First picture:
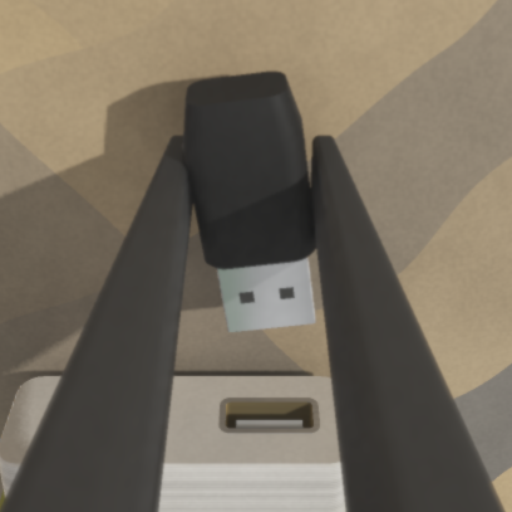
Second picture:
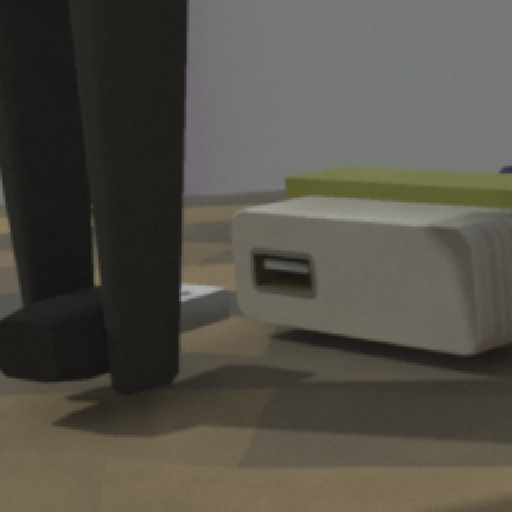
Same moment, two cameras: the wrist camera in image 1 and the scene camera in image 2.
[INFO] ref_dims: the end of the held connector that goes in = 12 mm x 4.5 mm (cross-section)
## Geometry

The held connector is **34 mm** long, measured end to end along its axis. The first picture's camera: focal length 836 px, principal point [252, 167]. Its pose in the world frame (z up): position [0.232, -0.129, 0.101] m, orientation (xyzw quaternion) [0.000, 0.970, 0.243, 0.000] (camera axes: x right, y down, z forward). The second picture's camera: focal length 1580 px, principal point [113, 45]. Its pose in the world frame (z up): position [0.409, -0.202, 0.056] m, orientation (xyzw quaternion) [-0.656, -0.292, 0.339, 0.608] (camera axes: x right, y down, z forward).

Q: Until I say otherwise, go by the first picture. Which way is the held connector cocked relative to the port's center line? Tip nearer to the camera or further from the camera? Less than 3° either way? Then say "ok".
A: ok

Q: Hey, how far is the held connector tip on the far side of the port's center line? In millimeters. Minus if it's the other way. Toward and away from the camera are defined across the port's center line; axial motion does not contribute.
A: 1.1

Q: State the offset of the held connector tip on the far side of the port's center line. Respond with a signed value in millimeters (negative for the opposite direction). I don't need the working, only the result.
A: 1.1

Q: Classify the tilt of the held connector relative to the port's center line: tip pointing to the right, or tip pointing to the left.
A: Right

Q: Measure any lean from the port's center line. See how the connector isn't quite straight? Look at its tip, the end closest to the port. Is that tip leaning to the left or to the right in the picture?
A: Right

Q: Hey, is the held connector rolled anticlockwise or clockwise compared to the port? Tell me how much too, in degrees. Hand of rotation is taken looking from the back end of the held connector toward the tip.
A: 0.0°

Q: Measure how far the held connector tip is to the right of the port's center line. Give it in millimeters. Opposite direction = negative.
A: 0.2
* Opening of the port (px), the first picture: [269, 415]
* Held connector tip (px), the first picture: [271, 318]
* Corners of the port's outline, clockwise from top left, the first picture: [226, 402], [311, 402], [314, 428], [225, 428]
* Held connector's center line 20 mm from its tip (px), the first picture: [252, 193]
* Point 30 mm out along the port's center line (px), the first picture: [271, 241]
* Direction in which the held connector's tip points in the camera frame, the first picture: [0.13, 0.87, 0.47]
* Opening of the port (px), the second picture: [282, 272]
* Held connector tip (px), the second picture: [199, 300]
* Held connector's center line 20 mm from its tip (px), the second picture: [102, 328]
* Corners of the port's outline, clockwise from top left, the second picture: [253, 252], [310, 259], [313, 293], [256, 285]
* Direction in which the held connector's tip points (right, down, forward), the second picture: [0.71, -0.08, 0.70]
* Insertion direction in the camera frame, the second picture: [0.80, -0.09, 0.60]
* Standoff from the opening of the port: 16.7 mm
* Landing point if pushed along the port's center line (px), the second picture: [282, 279]
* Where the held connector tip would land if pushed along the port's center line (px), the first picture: [270, 409]
